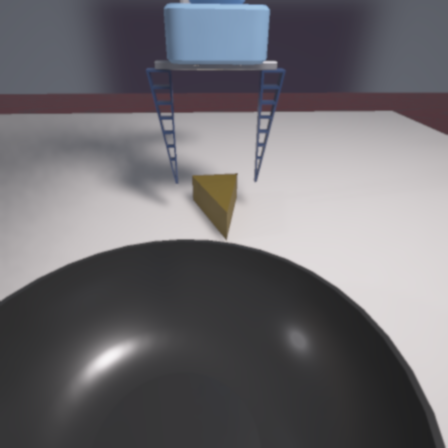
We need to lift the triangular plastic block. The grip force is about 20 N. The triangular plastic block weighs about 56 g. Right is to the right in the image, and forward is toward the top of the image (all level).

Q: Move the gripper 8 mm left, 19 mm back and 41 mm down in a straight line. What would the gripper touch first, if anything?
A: The table
